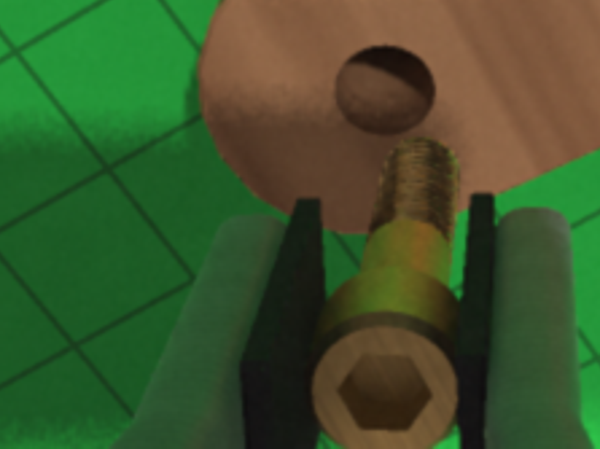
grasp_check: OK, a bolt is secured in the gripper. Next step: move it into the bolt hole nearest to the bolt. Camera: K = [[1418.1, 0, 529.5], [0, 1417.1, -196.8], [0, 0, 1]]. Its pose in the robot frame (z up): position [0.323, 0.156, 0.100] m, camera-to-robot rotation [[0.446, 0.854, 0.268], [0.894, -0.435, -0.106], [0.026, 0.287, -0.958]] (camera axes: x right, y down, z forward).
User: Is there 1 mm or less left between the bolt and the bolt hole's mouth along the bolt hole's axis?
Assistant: no
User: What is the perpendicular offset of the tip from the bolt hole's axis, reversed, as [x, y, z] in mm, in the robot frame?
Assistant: [-4.3, -0.7, 0.0]
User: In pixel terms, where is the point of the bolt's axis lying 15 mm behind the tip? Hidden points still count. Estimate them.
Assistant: [400, 298]
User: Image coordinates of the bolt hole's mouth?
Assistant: [385, 90]
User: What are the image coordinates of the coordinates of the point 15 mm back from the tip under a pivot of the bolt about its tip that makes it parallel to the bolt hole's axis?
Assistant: [408, 324]
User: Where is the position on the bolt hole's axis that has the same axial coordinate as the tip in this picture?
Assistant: [380, 122]
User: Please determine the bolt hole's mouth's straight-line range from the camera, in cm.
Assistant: 9.4 cm
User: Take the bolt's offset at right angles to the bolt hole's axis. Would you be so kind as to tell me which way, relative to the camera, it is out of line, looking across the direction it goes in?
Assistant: Away from the camera
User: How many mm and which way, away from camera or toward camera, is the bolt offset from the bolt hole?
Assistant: 3 mm away from the camera.
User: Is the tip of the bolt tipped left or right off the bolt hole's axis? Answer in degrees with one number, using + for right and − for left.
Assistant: +2.2
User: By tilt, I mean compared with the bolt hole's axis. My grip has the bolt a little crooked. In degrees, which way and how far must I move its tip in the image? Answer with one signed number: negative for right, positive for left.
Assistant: 2.2°
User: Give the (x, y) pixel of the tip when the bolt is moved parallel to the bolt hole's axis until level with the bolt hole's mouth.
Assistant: [424, 138]
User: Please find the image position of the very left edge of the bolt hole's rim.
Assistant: [334, 85]
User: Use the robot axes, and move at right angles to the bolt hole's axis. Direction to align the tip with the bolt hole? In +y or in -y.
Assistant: -y
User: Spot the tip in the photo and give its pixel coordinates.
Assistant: [422, 171]
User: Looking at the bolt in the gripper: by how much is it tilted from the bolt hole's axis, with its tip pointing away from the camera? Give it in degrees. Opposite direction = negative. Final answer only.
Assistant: +5.8
